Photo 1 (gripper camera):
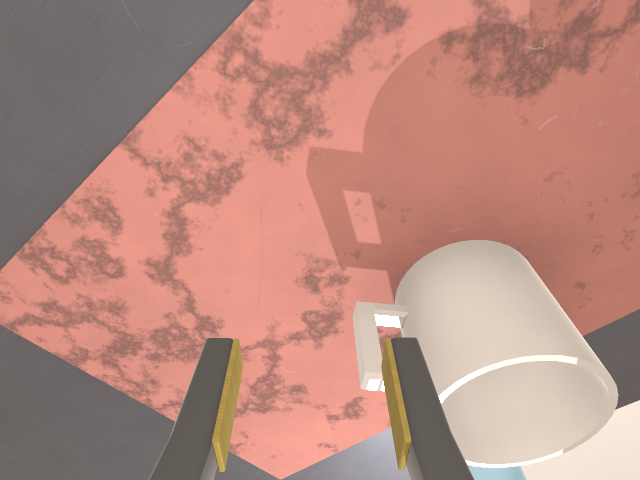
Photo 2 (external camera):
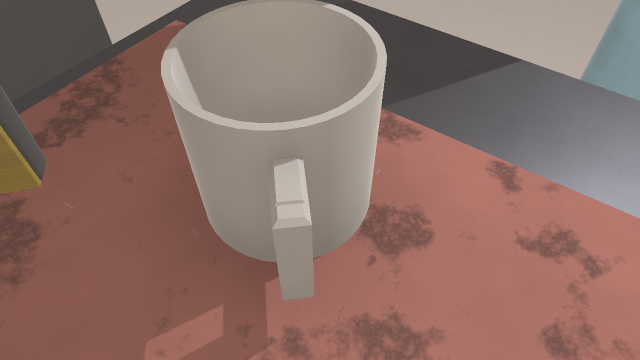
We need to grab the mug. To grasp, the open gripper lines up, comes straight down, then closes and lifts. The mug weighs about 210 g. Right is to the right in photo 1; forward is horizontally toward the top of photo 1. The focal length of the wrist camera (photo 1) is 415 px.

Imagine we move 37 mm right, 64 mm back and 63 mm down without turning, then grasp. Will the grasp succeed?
Yes
